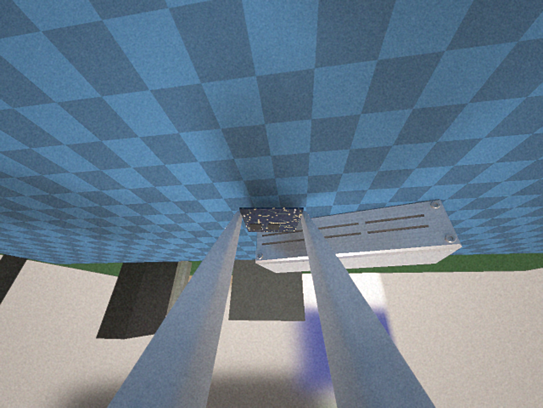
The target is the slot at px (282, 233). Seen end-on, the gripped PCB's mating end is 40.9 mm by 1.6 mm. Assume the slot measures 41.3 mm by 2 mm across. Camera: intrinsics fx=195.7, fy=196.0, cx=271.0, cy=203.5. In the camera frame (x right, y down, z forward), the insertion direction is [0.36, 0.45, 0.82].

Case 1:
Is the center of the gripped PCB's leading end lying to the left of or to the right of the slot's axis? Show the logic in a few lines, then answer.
Leading end at x=271, y=231, slot at x=282, y=233
Gap along the axis ≈ 15.6 mm
Pushed straight in, it lands at x=277, y=236
Its miss has a component of 4.9 px to the left
Scale that way ≈ 1.01 px/mm
Offset = 4.9 / 1.01 = 4.9 mm
=> left
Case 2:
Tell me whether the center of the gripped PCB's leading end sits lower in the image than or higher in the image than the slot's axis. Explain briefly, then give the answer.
Leading end at x=271, y=231, slot at x=282, y=233
Gap along the axis ≈ 15.6 mm
Pushed straight in, it lands at x=277, y=236
Its miss has a component of 2.7 px toward the bottom of the picture
Scale that way ≈ 1.01 px/mm
Offset = 2.7 / 1.01 = 2.7 mm
=> lower
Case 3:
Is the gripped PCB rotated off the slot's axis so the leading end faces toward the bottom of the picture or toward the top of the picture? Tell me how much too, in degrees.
up, 5°
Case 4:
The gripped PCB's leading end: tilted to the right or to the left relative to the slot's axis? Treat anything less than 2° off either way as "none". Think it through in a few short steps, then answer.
Leading end at x=271, y=231
50 mm back along its center line: x=271, y=209
If it were straight, that would be at x=244, y=205
The difference has a component of 25.3 px to the right
At about 1.41 px/mm, that's 25.3 / 1.41 = 17.9 mm
Its rear end leans asin(17.9 / 50) = 21° that way, so its leading end points to the left
=> left
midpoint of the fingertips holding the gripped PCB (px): x=271, y=214
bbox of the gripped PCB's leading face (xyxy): [248, 230, 294, 231]
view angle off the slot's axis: 27°
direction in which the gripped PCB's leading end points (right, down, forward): [0.00, 0.40, 0.92]
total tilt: 22°
